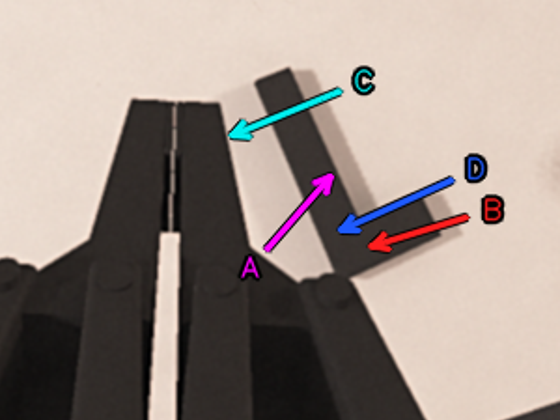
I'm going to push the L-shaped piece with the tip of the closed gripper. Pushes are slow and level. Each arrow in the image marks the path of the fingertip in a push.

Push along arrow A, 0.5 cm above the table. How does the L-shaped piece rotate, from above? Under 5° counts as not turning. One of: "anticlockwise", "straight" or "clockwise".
straight
